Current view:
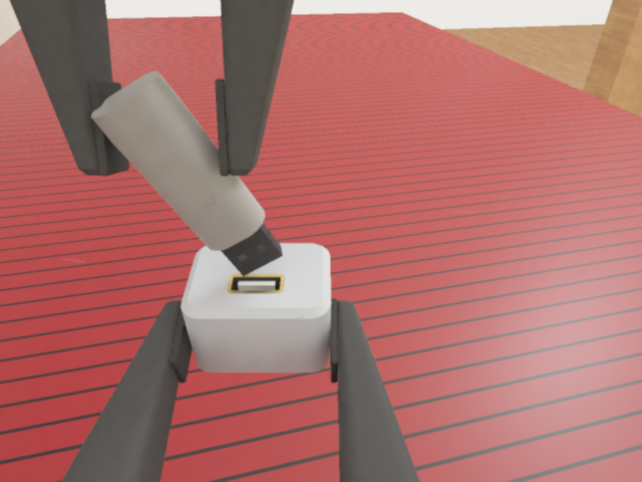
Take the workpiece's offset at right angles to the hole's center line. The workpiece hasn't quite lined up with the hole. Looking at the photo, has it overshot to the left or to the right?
It has overshot to the right.
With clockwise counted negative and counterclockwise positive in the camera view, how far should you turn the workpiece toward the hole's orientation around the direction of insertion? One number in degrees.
-11°
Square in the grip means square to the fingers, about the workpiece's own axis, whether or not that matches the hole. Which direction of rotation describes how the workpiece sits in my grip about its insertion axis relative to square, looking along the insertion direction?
Counterclockwise
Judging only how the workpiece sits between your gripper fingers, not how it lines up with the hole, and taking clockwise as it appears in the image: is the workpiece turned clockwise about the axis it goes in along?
No
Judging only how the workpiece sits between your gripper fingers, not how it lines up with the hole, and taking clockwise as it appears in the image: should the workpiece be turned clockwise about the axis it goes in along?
Yes
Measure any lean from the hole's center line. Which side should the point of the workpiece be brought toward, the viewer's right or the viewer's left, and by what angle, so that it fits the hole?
The viewer's left, 26°
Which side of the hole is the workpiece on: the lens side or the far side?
the far side
